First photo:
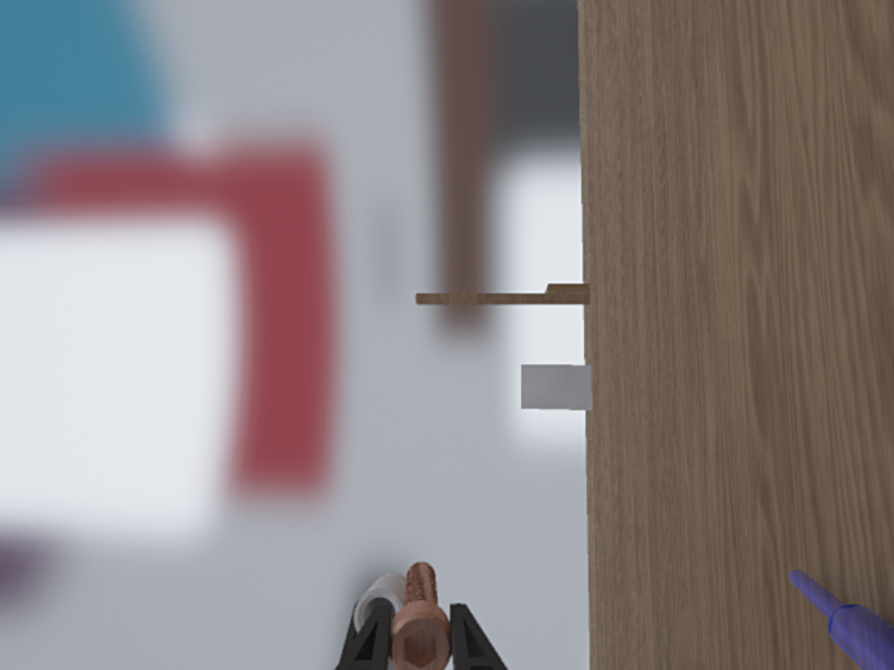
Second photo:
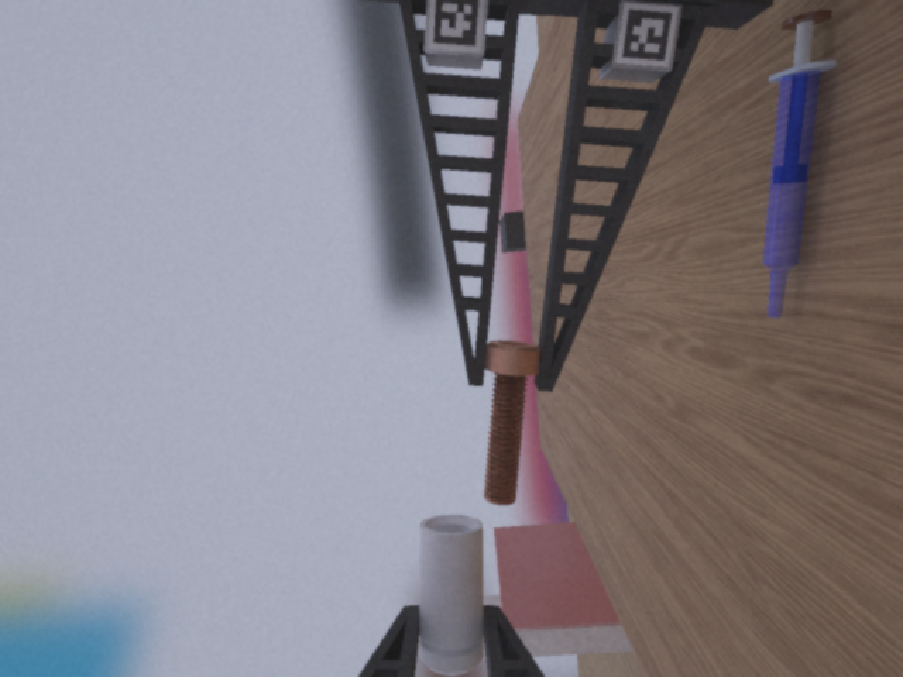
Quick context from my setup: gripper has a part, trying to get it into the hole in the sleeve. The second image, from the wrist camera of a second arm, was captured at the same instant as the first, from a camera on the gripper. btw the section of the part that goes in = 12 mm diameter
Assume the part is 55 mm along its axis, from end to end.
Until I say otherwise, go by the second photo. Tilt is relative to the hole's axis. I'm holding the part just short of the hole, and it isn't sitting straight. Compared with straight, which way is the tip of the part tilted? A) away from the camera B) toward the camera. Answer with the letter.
A

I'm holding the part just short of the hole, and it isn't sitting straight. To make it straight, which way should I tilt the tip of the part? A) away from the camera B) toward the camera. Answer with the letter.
B

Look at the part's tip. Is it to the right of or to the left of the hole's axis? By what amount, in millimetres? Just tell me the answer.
Right, 16.2 mm

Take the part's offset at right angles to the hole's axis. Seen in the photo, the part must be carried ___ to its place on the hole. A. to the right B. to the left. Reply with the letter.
B

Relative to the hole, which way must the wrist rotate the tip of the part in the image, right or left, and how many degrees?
Right, 5 degrees

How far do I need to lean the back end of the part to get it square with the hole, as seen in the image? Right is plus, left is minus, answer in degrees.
-5°

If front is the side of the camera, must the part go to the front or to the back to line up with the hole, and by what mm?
To the front, 15.9 mm.
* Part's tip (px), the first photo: x=421, y=576
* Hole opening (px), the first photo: x=378, y=616
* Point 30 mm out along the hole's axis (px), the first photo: x=364, y=638
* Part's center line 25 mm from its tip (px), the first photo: x=420, y=603
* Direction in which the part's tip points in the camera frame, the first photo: [-0.05, 0.13, 0.99]
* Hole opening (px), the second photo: x=451, y=523
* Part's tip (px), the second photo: x=499, y=498
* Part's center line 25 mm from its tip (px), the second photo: x=505, y=430
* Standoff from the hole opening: 4.0 mm
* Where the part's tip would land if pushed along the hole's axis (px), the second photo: x=499, y=510
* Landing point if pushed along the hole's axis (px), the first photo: x=421, y=574

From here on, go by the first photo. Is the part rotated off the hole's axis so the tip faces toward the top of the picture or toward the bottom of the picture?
Up
